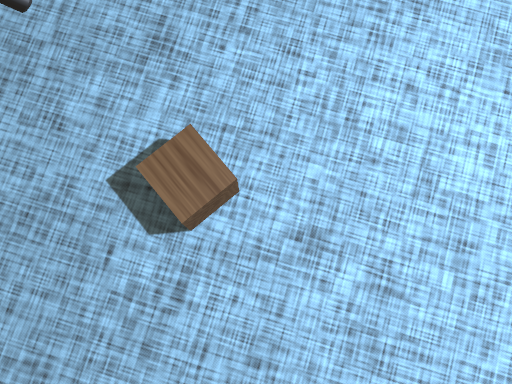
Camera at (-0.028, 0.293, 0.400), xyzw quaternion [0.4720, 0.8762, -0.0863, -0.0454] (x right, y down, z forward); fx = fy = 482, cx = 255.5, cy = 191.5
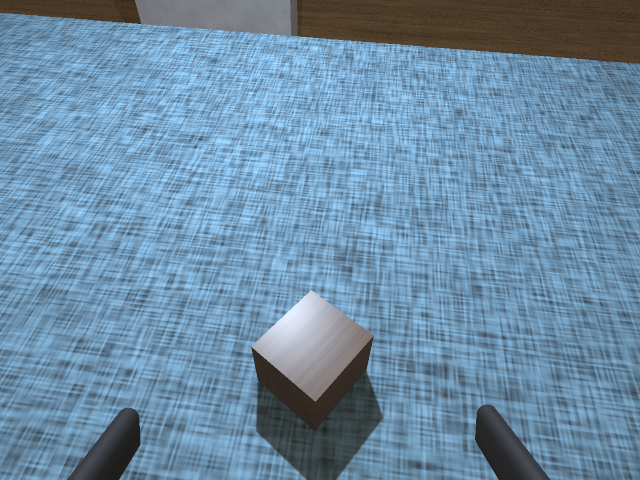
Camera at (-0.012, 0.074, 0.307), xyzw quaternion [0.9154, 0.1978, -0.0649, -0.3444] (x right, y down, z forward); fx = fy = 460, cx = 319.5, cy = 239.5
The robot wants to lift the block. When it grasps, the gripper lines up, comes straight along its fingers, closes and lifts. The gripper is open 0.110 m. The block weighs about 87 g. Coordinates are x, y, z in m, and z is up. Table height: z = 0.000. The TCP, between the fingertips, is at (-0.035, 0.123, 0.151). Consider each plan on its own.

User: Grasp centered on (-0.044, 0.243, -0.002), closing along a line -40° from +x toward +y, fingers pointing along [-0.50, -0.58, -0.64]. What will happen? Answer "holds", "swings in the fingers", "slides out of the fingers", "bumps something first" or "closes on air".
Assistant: bumps something first

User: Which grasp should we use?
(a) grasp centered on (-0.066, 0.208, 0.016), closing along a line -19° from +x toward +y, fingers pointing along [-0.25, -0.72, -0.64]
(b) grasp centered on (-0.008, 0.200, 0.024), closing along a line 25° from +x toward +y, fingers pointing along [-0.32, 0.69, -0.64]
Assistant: (a)

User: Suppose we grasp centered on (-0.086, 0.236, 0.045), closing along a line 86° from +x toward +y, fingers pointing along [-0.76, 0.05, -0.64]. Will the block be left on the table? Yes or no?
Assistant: Yes

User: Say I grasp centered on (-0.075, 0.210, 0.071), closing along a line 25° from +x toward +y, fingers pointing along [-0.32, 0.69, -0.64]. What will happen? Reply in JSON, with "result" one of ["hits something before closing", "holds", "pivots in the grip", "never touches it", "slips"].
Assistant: {"result": "never touches it"}

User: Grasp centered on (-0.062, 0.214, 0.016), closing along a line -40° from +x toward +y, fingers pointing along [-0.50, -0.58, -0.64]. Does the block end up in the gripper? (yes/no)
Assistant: yes

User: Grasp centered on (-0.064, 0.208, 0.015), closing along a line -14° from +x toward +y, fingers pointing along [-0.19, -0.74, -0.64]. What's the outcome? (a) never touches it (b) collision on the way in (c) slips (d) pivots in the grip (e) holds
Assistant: e

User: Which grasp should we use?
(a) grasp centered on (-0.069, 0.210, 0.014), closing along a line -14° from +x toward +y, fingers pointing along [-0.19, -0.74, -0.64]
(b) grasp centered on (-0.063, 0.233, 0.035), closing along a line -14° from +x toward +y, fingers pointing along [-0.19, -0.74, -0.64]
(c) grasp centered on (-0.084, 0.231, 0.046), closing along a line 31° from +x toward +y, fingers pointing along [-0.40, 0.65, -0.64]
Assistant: (a)
